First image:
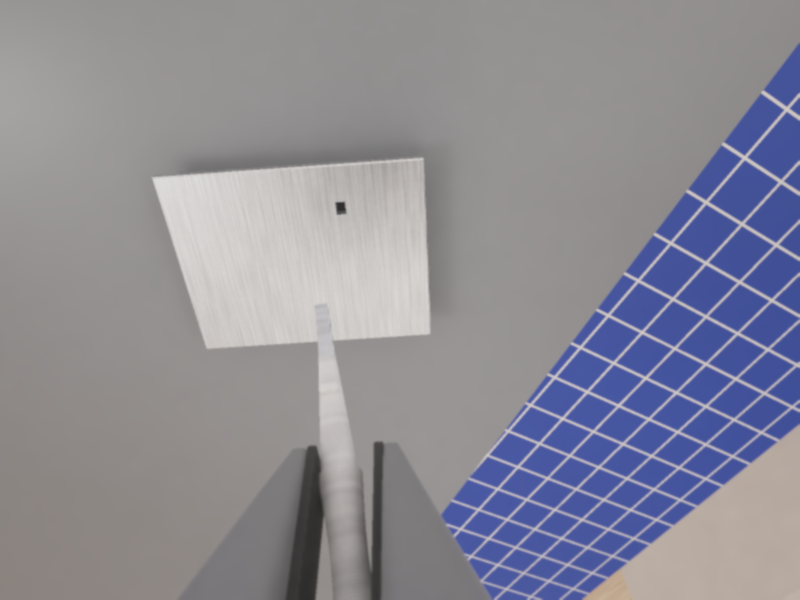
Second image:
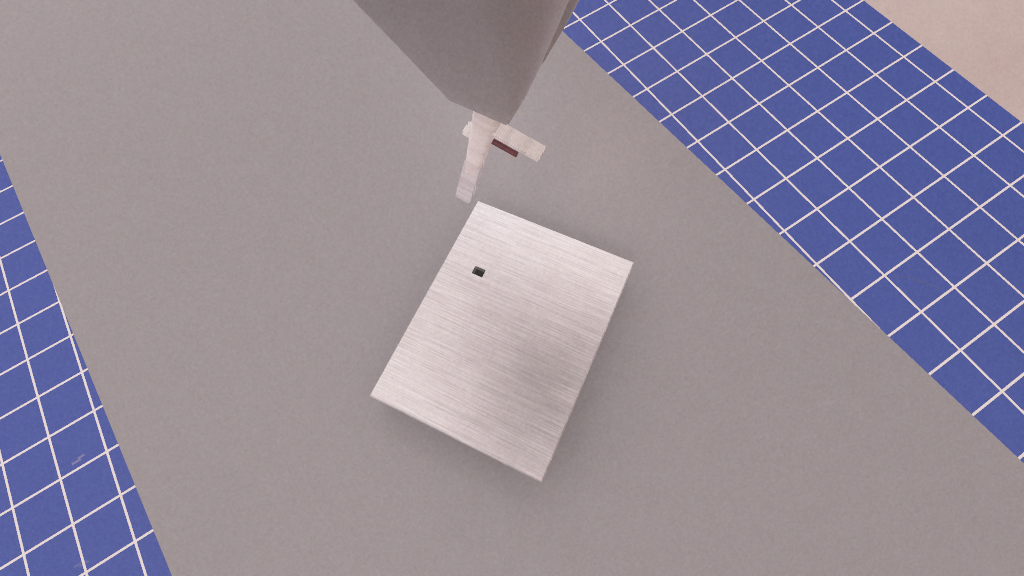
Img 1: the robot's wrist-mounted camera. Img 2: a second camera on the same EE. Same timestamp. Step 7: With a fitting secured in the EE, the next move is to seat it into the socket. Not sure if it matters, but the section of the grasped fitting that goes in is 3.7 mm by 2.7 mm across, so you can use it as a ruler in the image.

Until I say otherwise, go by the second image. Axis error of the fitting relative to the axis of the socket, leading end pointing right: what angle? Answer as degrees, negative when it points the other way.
-17
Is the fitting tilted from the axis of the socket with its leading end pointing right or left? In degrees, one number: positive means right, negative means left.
-17
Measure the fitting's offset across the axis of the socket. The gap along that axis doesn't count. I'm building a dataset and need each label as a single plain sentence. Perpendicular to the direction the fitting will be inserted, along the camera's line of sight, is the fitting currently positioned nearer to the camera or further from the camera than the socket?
It is positioned nearer to the camera.
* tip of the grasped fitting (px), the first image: (322, 309)
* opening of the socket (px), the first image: (340, 208)
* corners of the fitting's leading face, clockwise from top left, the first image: (314, 304), (327, 302), (329, 314), (316, 316)
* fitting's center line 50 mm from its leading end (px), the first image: (350, 565)
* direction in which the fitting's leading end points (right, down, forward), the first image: [-0.18, -0.69, 0.70]
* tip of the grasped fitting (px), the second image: (464, 196)
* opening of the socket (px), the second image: (478, 271)
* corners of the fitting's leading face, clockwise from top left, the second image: (460, 188), (473, 195), (468, 203), (455, 196)
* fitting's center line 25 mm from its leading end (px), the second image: (484, 126)
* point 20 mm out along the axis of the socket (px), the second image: (470, 246)
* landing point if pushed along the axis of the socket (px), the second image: (486, 274)
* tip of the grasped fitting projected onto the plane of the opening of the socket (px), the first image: (341, 217)
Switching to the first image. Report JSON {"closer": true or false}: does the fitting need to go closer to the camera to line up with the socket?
{"closer": true}
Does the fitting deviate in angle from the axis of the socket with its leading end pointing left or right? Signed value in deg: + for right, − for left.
-13
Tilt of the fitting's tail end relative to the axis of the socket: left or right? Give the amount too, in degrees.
right, 13°
